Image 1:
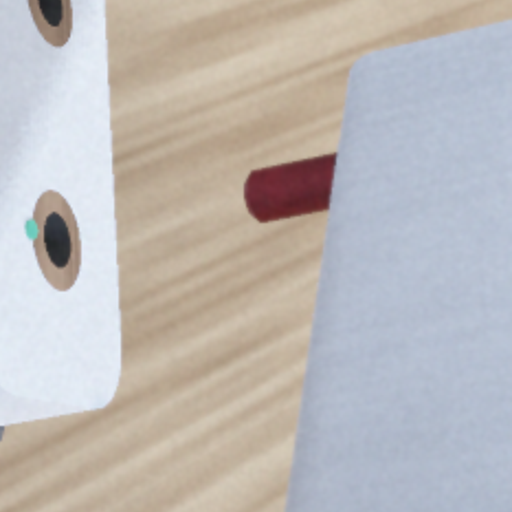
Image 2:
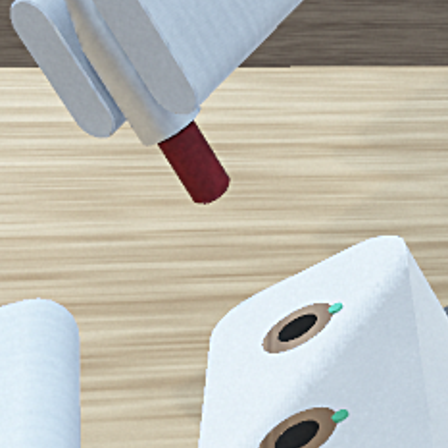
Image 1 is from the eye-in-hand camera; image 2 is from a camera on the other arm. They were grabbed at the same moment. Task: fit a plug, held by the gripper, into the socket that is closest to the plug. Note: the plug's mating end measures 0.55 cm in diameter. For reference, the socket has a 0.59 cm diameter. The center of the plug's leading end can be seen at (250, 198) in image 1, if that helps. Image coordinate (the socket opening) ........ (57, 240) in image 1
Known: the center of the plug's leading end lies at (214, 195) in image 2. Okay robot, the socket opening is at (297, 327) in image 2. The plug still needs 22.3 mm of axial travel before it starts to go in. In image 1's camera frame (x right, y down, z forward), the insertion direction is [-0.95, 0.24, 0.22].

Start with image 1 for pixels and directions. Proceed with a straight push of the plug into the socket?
Yes. It's lined up and straight, so slide it straight in.
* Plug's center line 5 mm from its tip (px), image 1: (296, 188)
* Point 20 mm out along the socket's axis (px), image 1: (230, 203)
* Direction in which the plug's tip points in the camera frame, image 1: [-0.95, 0.23, 0.22]
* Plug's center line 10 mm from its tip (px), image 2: (175, 132)
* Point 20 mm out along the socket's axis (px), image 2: (222, 209)
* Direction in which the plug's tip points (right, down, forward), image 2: [0.57, 0.76, 0.33]
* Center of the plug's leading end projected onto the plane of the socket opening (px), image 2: (298, 327)
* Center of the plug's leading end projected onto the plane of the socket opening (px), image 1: (56, 238)

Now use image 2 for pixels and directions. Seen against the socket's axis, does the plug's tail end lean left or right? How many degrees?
0.0°
